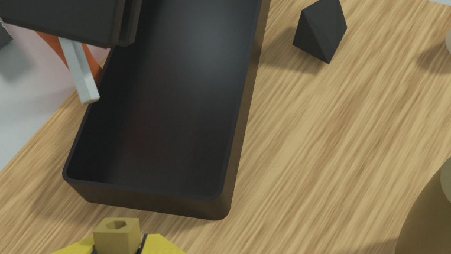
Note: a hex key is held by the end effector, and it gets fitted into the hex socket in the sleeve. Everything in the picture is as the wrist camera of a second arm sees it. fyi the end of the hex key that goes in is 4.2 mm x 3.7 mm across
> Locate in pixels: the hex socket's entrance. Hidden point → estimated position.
(116, 224)
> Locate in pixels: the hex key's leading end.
(91, 101)
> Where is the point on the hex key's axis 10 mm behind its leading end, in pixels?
(74, 54)
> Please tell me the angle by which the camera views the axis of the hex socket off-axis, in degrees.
67 deg
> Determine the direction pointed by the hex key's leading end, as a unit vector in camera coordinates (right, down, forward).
[0.32, 0.95, 0.03]
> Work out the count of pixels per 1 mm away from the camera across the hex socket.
1.8
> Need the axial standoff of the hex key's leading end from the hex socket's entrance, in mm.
27.1 mm
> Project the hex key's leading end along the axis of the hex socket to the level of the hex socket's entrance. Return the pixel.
(106, 226)
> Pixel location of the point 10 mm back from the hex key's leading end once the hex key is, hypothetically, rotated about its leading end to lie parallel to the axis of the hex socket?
(84, 50)
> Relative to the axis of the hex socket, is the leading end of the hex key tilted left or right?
right
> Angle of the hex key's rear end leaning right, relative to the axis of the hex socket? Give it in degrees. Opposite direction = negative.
-12
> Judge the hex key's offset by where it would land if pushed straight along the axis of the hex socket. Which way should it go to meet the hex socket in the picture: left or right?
Right
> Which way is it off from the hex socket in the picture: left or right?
Left
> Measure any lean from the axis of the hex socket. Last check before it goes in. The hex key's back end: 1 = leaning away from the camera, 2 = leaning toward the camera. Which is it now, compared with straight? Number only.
1
